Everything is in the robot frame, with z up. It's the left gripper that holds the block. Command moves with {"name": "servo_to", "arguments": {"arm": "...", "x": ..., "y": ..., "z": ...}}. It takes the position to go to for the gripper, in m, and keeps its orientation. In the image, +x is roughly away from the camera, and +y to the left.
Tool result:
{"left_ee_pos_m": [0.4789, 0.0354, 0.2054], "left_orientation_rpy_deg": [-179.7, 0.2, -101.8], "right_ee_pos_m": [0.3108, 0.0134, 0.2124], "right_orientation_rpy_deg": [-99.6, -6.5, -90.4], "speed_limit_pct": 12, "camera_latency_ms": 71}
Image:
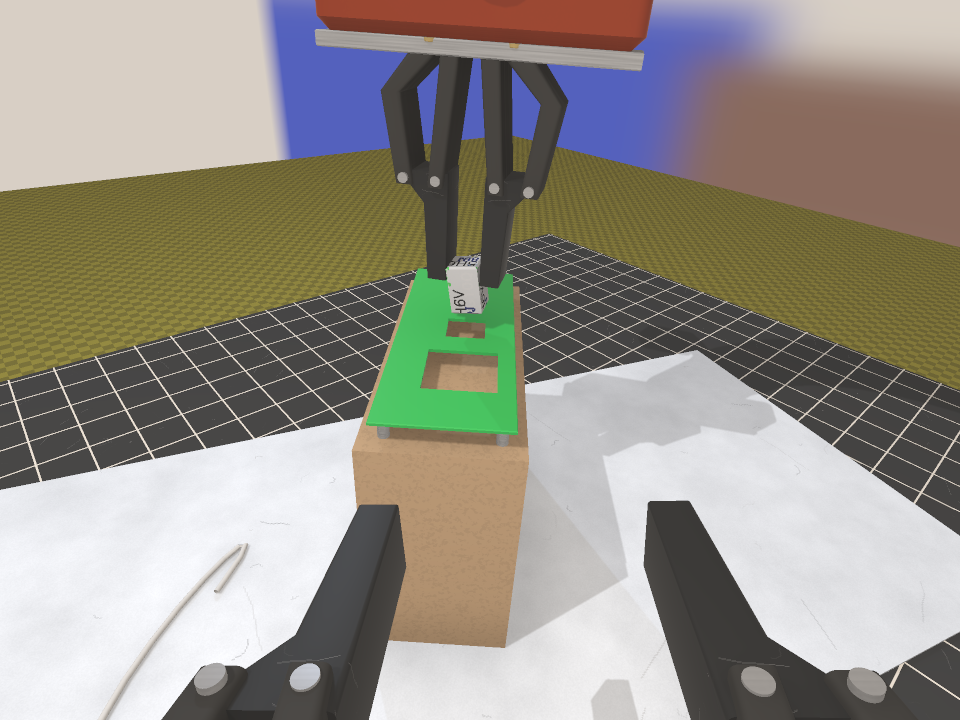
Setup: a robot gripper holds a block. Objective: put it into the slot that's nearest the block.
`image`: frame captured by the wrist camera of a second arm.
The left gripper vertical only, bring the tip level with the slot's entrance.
{"name": "servo_to", "arguments": {"arm": "left", "x": 0.4789, "y": 0.0354, "z": 0.1963}}
